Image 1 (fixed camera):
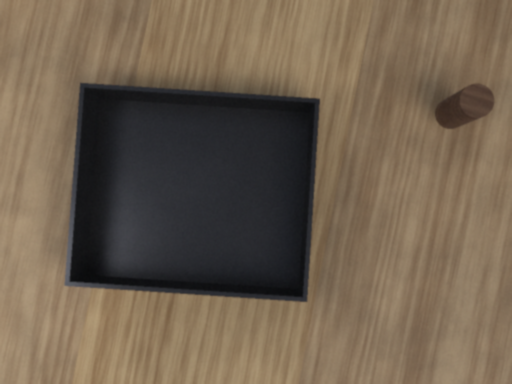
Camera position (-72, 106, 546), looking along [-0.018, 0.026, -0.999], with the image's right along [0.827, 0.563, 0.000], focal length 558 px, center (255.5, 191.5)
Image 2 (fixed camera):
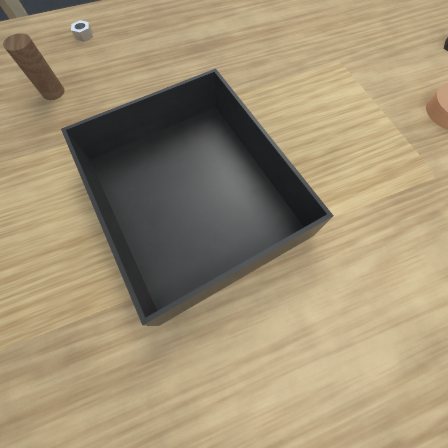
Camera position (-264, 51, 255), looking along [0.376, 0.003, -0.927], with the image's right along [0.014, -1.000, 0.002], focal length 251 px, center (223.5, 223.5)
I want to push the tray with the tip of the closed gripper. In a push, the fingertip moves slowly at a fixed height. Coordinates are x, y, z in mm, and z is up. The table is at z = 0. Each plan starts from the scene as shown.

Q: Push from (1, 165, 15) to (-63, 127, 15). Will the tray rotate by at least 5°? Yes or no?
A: No

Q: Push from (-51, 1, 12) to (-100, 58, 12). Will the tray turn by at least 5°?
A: No.

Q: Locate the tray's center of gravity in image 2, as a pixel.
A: (191, 188)

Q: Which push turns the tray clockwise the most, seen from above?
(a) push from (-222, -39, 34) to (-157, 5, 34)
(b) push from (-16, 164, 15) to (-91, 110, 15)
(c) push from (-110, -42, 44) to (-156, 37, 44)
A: (c)

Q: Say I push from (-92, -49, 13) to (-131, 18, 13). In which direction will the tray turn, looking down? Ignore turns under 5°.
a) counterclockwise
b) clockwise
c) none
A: b

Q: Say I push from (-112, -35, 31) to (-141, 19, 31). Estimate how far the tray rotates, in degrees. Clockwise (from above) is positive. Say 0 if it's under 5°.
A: 10

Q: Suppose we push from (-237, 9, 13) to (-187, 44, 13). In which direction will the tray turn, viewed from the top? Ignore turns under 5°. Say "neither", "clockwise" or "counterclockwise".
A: neither

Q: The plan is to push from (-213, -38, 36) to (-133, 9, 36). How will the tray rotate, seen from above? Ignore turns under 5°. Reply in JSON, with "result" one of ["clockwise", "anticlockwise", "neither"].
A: {"result": "anticlockwise"}

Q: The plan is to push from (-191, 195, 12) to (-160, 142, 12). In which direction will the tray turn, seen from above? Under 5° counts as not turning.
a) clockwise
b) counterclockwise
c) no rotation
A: c
